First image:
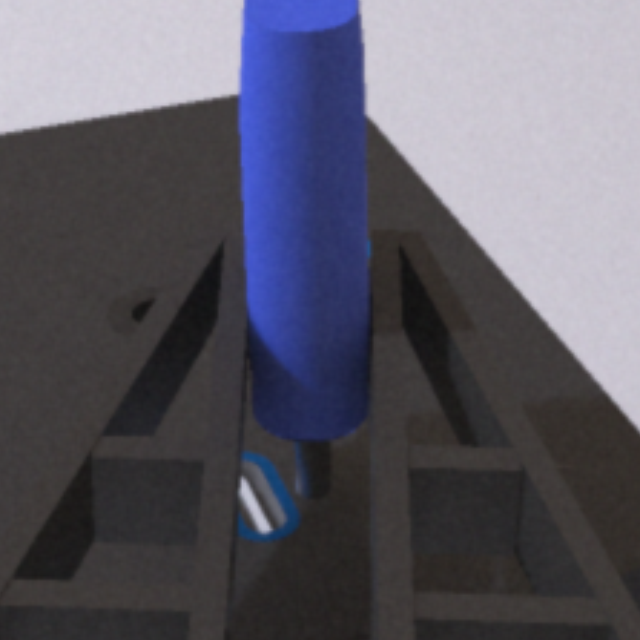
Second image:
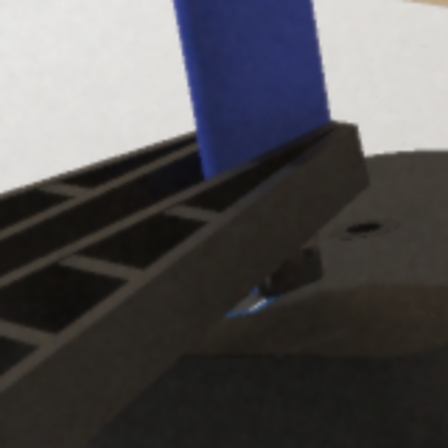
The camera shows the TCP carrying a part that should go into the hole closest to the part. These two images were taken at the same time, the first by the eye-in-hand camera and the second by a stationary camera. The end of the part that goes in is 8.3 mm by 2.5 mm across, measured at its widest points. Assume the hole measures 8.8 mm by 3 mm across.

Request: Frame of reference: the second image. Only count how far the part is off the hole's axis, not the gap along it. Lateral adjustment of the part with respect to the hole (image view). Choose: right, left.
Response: Left

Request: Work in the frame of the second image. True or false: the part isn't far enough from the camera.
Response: True
